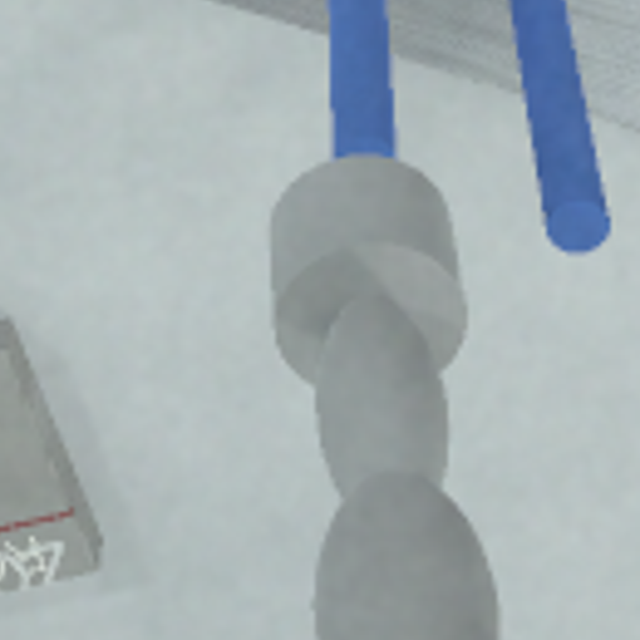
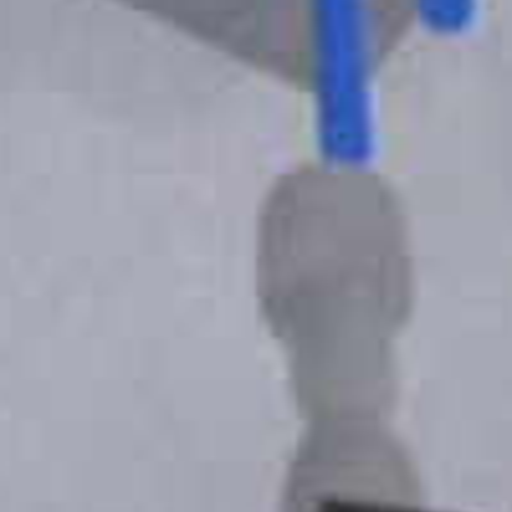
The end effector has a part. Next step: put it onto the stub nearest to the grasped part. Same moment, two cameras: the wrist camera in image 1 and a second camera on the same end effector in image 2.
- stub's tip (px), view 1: (365, 164)
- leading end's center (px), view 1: (359, 228)
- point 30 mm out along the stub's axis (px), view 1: (377, 420)
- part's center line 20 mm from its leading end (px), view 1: (381, 408)
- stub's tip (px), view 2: (345, 149)
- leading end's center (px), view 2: (330, 221)
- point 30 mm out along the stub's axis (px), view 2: (361, 360)
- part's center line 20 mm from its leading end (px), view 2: (341, 362)
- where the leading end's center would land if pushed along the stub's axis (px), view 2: (326, 152)
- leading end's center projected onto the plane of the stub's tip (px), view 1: (356, 146)

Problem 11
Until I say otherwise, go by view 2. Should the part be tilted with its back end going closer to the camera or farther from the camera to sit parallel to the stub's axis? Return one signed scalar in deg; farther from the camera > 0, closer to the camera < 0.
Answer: +3

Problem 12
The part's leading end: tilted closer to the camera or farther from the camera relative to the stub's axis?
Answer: farther

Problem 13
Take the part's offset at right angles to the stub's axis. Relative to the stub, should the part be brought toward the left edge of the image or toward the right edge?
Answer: It should be brought toward the right edge.

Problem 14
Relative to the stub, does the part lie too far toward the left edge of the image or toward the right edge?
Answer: It lies too far toward the left edge.

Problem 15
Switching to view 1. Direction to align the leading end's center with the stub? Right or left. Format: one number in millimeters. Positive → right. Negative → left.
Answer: +1
